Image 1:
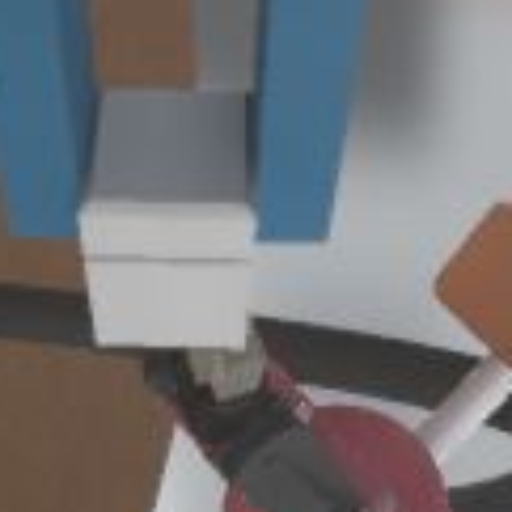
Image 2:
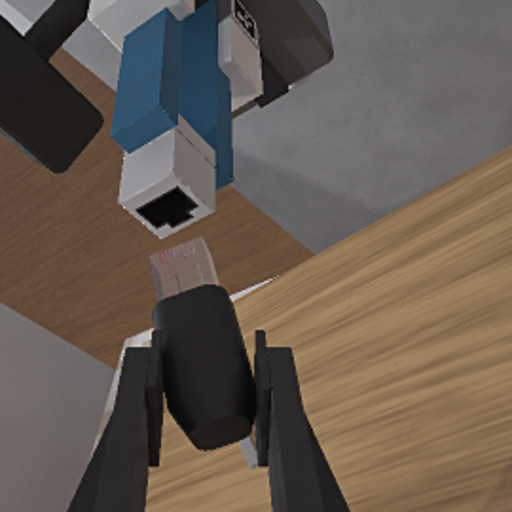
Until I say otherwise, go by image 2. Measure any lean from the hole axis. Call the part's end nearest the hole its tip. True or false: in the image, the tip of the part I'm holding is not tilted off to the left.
False
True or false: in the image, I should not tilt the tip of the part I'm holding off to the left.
True
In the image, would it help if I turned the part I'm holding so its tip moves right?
Yes
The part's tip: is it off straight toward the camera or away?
Away, by 4.8°.
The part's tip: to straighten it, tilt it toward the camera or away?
Toward, by 4.8°.
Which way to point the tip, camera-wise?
Toward the camera.
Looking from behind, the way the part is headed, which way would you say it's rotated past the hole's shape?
Clockwise.
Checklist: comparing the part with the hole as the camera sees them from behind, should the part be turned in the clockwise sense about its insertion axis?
No
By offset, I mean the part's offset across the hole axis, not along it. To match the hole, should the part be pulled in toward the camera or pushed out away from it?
Pushed out
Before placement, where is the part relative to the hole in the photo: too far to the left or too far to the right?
It's too far to the right.
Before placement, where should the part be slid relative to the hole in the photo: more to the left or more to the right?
It should be slid more to the left.
